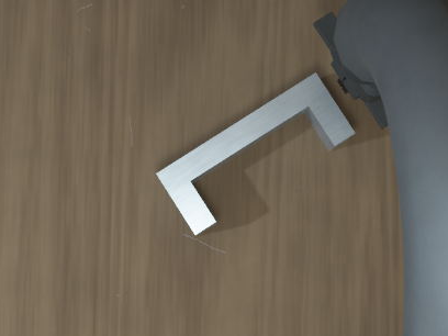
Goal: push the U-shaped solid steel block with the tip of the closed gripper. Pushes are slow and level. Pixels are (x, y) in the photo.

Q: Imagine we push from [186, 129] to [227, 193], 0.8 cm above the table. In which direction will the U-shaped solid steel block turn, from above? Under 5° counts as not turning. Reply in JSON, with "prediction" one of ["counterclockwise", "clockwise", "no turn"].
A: {"prediction": "counterclockwise"}
